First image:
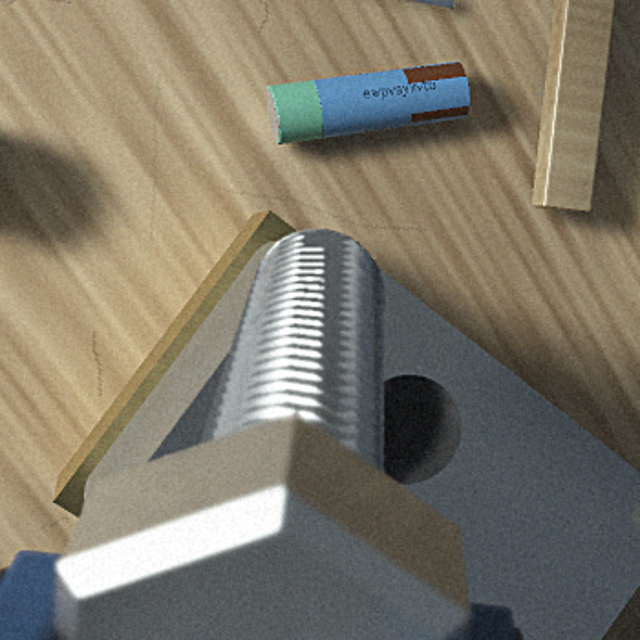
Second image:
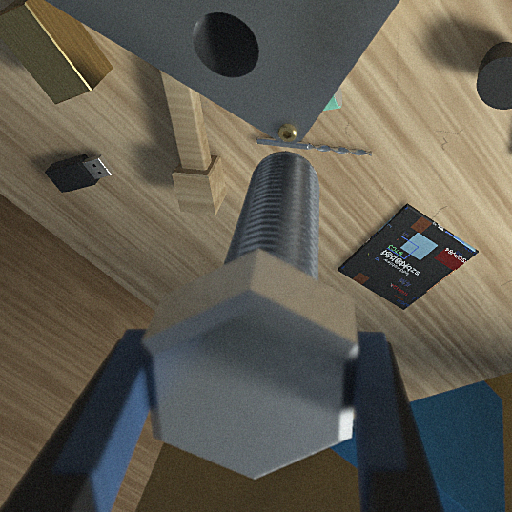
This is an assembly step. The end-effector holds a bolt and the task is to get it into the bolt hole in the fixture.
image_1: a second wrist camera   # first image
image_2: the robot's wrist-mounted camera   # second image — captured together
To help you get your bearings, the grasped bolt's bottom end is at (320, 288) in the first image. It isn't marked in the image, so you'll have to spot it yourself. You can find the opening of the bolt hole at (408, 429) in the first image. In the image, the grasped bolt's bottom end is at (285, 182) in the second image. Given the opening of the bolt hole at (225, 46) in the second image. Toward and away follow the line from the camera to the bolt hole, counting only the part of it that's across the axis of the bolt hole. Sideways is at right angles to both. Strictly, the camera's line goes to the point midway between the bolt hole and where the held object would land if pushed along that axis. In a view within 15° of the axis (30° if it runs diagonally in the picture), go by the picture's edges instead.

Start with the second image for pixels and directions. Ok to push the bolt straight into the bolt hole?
Not yet. Swing the bolt's rear end 21 degrees away from the viewer, pivoting on its tip. Move the bolt 34 mm to the left and 10 mm toward the viewer. Then push it straight in.
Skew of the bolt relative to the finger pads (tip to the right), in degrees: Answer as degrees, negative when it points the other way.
0
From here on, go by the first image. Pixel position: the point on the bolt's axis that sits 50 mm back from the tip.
(297, 431)
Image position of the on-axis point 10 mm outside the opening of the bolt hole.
(422, 438)
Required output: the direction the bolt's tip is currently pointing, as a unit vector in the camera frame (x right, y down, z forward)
[-0.07, -0.44, 0.90]
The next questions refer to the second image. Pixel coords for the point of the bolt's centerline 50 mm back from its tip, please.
(273, 258)
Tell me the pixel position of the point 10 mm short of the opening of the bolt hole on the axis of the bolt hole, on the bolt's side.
(215, 61)
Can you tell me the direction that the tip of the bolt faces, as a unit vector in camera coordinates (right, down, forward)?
[-0.07, -0.44, 0.90]
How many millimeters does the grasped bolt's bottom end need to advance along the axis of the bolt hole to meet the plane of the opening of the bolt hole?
32 mm
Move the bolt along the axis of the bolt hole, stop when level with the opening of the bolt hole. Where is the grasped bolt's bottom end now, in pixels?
(308, 125)
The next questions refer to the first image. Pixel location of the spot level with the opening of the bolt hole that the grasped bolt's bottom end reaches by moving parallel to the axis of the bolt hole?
(289, 281)
